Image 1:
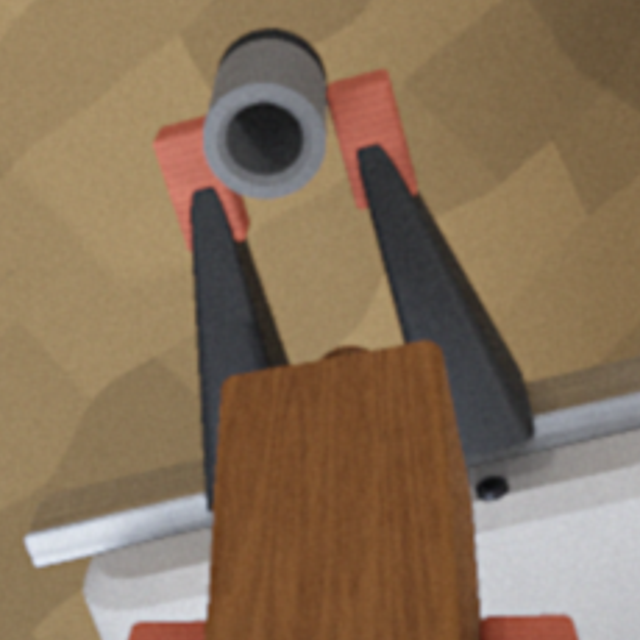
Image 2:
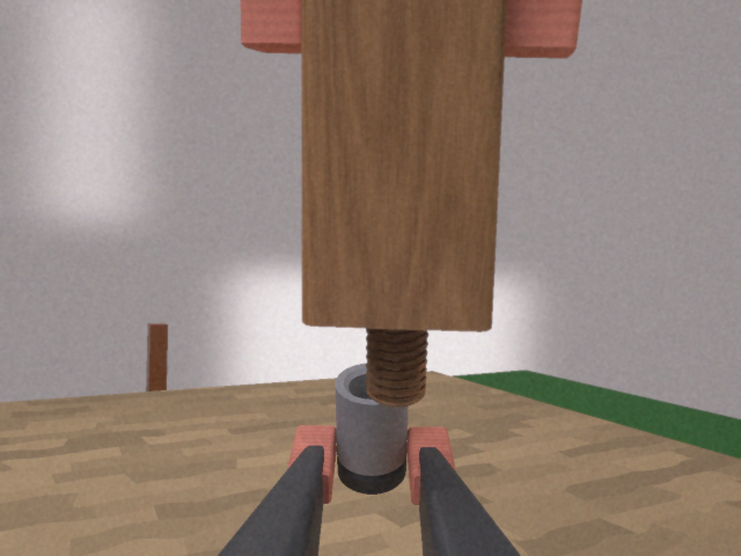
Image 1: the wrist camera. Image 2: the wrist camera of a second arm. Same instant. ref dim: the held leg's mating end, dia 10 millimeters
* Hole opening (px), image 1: (264, 142)
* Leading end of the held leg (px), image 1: (350, 377)
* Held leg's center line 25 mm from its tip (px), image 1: (351, 486)
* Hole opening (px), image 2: (372, 382)
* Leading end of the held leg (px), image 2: (395, 391)
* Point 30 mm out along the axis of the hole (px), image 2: (372, 254)
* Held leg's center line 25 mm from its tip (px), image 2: (399, 246)
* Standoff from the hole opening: 17 mm
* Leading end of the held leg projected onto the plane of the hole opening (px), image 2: (393, 471)
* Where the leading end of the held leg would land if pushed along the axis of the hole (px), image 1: (349, 314)

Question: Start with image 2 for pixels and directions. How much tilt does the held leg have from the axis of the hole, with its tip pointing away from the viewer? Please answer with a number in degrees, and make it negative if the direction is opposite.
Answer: -1.5

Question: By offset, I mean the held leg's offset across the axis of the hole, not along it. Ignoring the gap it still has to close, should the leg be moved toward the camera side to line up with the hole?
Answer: No

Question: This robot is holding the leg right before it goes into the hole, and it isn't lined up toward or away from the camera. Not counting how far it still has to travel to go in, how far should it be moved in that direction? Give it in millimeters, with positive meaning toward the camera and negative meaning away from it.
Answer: -28 mm
